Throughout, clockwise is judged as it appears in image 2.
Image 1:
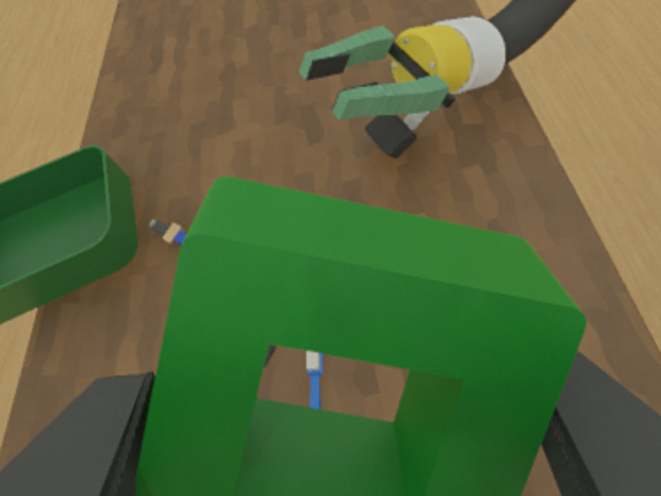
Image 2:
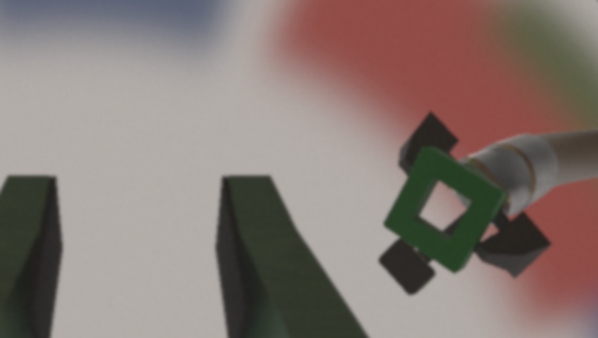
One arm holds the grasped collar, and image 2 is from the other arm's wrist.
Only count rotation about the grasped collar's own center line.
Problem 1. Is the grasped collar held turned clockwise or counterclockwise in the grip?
Counterclockwise
